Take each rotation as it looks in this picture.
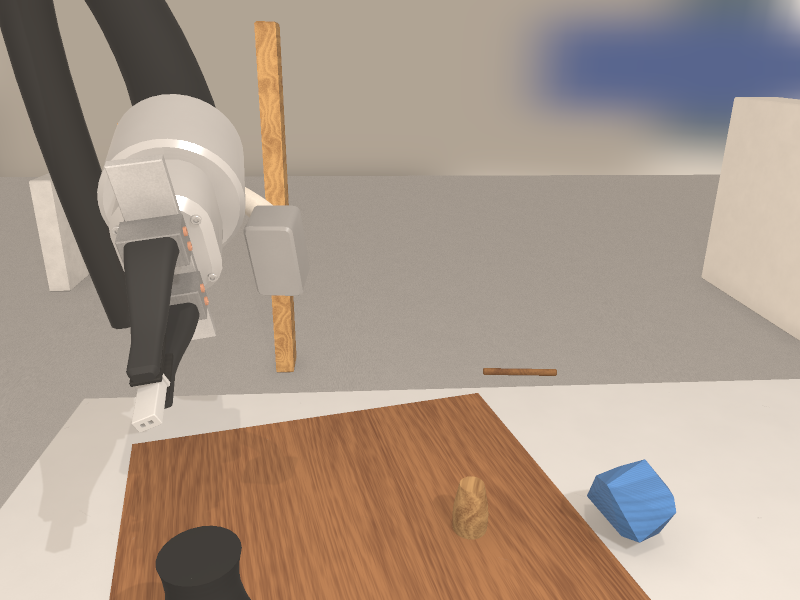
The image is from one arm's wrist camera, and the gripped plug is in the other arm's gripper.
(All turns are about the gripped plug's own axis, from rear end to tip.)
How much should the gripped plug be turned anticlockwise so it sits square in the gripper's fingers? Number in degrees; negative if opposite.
-15
